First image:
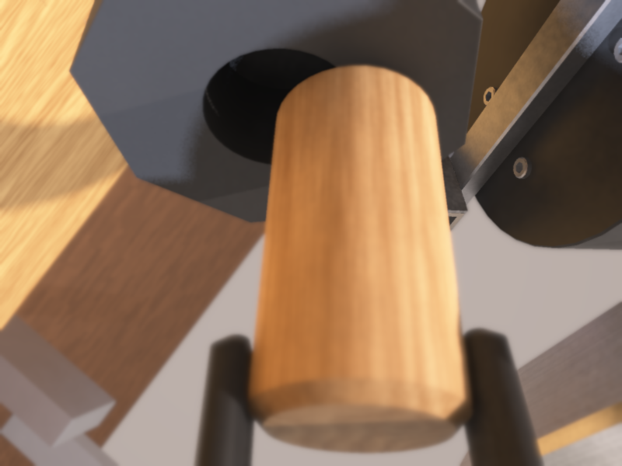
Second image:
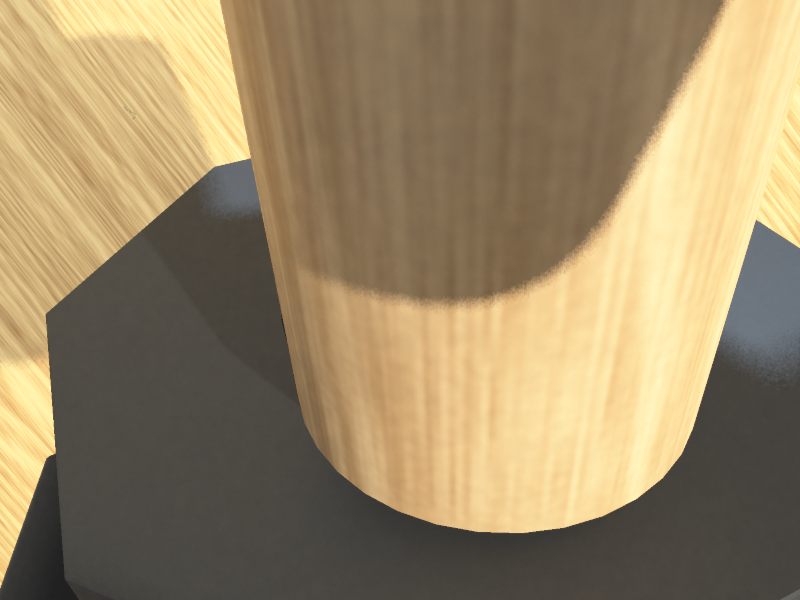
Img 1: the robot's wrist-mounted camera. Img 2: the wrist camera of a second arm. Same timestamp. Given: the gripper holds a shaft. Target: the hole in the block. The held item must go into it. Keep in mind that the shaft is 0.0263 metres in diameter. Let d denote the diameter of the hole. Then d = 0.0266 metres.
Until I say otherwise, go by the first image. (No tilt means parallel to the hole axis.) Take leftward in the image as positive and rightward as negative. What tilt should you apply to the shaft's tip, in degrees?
3°
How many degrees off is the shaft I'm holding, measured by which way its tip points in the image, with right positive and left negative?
3°
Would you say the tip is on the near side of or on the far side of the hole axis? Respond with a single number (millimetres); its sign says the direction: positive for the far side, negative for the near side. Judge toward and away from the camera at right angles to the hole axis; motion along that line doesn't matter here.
1
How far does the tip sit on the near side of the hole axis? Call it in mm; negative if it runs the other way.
-1
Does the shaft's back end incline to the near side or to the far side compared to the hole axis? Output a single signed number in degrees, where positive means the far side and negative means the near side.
0
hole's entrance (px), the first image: (281, 113)
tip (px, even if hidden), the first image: (354, 121)
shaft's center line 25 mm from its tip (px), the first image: (356, 245)
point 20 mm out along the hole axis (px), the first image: (278, 208)
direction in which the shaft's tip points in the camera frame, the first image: [0.04, -0.83, 0.56]
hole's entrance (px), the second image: (437, 294)
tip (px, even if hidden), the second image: (490, 385)
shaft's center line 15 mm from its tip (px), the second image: (497, 196)
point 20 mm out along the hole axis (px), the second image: (437, 63)
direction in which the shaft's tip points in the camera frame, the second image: [0.05, 0.79, 0.61]
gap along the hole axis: 2 mm
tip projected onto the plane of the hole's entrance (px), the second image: (488, 401)
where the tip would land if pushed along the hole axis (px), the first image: (354, 114)
